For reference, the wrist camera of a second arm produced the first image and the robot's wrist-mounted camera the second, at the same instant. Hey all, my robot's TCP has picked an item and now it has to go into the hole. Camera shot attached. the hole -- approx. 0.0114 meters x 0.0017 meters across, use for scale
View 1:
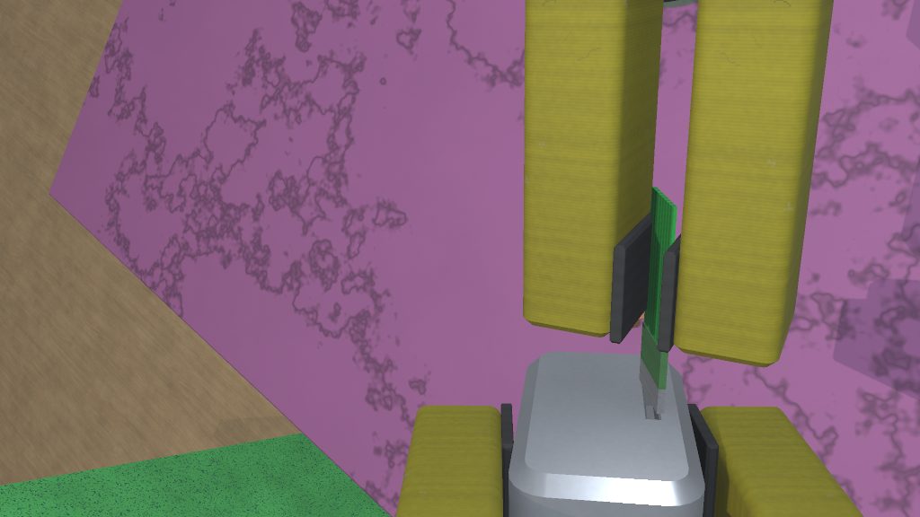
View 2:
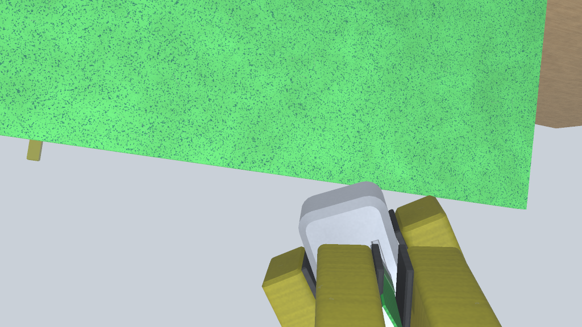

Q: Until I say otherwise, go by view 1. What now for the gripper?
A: Twist the item 11° clockwise, as seen from its rear end. Then guide it straight in.
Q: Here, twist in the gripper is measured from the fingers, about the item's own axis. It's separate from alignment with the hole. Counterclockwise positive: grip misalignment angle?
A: +29°
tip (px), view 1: x=651, y=395
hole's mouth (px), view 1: x=651, y=400
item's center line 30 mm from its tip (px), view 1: x=663, y=207
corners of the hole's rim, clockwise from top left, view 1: x=643, y=383, x=654, y=383, x=659, y=418, x=647, y=418
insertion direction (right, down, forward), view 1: [0.02, 0.95, 0.31]
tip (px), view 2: x=380, y=260
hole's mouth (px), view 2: x=380, y=259
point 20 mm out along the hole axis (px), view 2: x=387, y=294
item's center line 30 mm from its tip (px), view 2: x=393, y=320
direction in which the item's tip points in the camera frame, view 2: [0.06, -0.28, 0.96]
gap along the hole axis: 0.7 mm
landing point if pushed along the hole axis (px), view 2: x=380, y=258
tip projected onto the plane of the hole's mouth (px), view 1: x=650, y=399
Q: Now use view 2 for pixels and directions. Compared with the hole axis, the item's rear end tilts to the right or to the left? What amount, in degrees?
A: right, 1°
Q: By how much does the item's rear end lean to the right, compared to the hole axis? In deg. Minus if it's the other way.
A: 1
